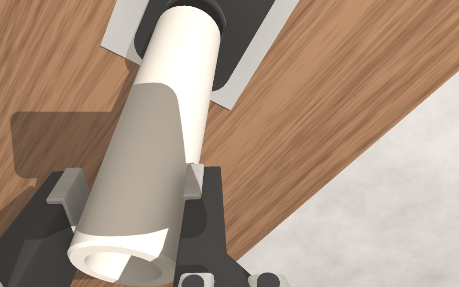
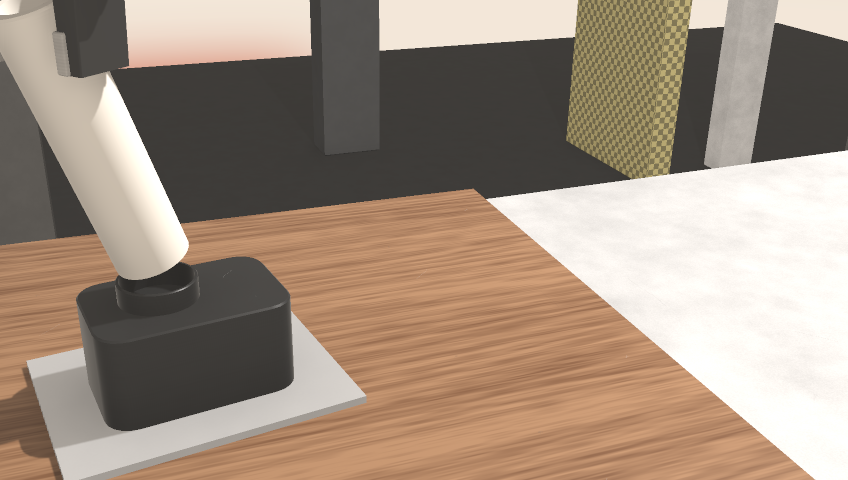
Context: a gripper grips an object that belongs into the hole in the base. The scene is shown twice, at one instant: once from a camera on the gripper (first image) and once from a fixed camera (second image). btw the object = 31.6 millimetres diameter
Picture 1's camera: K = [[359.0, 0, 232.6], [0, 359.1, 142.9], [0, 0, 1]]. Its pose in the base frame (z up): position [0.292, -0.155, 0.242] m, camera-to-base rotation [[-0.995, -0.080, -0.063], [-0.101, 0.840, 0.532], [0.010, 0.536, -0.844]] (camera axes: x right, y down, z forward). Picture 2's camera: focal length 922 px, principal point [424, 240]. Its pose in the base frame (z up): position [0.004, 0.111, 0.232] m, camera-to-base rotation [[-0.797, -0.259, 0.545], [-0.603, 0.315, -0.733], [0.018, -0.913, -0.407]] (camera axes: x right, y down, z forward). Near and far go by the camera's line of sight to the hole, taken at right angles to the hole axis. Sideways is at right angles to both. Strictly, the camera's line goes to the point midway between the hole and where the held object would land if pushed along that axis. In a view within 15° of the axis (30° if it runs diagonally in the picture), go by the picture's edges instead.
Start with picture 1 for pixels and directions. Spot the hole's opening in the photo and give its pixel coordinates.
[192, 30]
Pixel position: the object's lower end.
[188, 35]
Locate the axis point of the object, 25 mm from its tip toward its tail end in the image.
[179, 68]
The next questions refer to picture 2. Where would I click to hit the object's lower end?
[152, 255]
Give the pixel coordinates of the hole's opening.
[156, 277]
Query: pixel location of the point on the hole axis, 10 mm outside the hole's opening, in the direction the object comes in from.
[154, 255]
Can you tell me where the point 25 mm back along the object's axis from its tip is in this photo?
[129, 208]
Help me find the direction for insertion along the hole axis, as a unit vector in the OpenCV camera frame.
[-0.02, 0.91, 0.41]
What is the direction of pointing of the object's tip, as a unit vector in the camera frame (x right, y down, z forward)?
[0.21, 0.79, 0.58]
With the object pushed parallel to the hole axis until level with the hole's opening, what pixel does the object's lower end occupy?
[155, 276]
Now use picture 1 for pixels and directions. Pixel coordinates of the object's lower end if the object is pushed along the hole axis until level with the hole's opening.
[190, 30]
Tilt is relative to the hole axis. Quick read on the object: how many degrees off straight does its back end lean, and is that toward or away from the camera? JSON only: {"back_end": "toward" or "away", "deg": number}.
{"back_end": "away", "deg": 18}
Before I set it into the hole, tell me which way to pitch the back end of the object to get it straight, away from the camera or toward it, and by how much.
Toward the camera by 18°
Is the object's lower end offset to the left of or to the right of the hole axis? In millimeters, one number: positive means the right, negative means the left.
-1.0
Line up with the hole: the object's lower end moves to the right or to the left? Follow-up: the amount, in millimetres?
1.0 mm right
